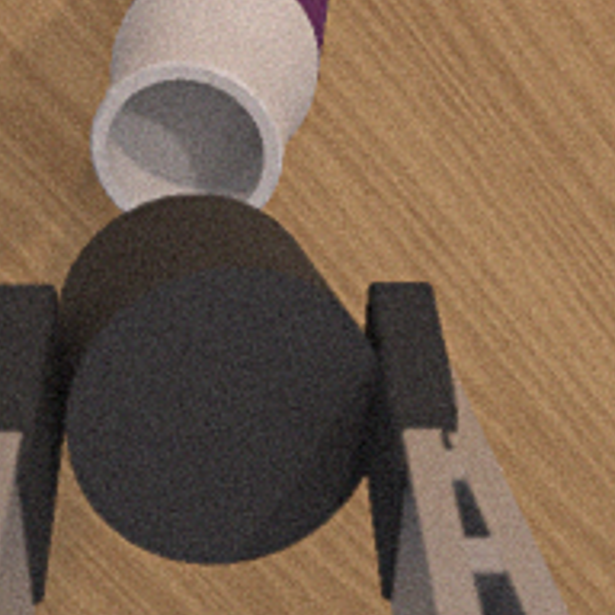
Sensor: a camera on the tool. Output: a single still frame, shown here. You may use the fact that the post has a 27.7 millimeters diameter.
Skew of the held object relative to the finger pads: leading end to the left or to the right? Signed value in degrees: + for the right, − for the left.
-9
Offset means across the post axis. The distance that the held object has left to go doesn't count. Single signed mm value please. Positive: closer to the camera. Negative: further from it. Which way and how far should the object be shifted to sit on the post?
2.2
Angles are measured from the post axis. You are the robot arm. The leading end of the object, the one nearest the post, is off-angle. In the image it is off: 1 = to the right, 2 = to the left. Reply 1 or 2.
2
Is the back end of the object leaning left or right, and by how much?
Right, 12°
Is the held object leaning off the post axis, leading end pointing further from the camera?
yes
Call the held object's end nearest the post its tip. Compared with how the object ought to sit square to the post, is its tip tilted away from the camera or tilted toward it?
Away from the camera
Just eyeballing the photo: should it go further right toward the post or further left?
It should go further left.
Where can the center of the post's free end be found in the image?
(185, 153)
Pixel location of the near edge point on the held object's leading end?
(221, 194)
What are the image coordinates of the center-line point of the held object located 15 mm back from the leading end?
(209, 371)
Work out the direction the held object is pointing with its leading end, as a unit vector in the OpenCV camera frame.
[-0.18, -0.24, 0.95]
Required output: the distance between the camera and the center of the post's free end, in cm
18.0 cm
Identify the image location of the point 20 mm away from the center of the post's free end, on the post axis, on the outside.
(162, 219)
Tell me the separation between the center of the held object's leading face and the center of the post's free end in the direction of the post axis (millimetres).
37.2 mm
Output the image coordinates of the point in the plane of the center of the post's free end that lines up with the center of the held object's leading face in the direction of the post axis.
(227, 180)
